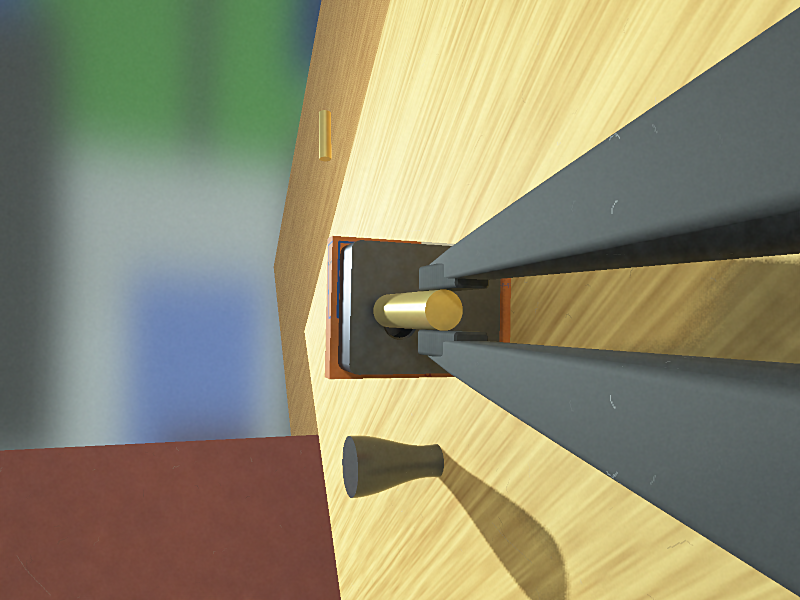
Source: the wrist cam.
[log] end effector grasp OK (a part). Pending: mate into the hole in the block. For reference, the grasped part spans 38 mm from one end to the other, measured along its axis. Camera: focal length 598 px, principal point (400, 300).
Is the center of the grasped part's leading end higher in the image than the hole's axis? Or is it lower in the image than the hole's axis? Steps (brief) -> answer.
Tip at (389, 310), hole at (400, 321)
Gap along the axis ≈ 3.2 mm
Pushed straight in, it lands at (385, 310)
Its miss has a component of 10.5 px up in the image
Scale that way ≈ 3.39 px/mm
Offset = 10.5 / 3.39 = 3.1 mm
So: higher

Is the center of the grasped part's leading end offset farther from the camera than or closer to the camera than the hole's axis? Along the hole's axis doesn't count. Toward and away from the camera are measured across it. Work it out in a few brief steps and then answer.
Tip at (389, 310), hole at (400, 321)
Gap along the axis ≈ 3.2 mm
Pushed straight in, it lands at (385, 310)
Its miss has a component of 15.0 px closer to the camera
Scale that way ≈ 3.2 px/mm
Offset = 15.0 / 3.2 = 4.7 mm
So: closer

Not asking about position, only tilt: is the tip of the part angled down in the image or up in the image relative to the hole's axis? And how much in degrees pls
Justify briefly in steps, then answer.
Tip at (389, 310)
30 mm back along its center line: (430, 310)
If it were straight, that would be at (429, 310)
The difference has a component of 0.2 px down in the image
At about 4.14 px/mm, that's 0.2 / 4.14 = 0.0 mm
Its tail end leans asin(0.0 / 30) = 0° that way
So: 0 deg

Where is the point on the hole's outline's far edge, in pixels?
(415, 321)

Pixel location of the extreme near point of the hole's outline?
(384, 321)

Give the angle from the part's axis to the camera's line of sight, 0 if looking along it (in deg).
19

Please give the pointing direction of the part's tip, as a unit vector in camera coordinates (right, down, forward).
[-0.35, 0.02, 0.94]

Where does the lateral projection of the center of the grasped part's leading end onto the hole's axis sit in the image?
(404, 321)

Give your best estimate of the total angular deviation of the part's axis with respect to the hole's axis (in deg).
0
